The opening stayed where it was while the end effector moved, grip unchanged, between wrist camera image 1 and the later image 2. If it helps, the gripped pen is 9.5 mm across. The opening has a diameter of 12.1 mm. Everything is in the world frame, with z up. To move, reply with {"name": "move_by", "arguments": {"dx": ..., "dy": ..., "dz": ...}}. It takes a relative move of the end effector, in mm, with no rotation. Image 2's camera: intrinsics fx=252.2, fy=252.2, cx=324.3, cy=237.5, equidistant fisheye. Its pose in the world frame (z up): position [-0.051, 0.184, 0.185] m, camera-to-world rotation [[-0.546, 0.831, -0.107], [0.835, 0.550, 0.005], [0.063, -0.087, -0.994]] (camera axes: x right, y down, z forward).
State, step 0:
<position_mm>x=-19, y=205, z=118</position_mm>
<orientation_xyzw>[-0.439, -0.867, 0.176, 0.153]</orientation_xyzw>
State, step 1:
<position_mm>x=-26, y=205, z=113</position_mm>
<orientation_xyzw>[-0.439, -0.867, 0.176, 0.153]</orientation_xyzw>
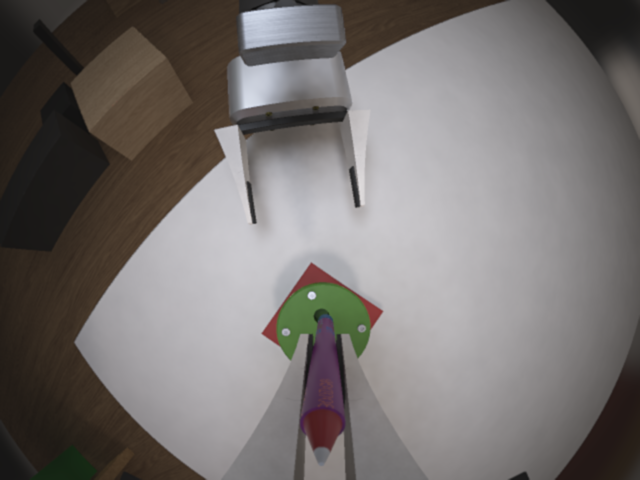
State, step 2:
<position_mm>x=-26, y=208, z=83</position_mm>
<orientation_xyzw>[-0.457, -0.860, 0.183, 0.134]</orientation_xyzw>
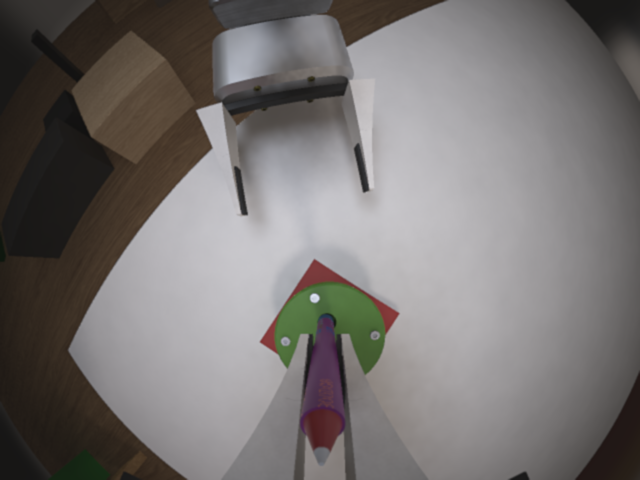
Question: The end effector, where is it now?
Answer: x=-26, y=208, z=83
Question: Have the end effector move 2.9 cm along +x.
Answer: {"name": "move_by", "arguments": {"dx": 29, "dy": 0, "dz": 0}}
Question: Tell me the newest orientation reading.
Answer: [-0.457, -0.860, 0.183, 0.134]
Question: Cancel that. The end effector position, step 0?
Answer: x=-19, y=205, z=118
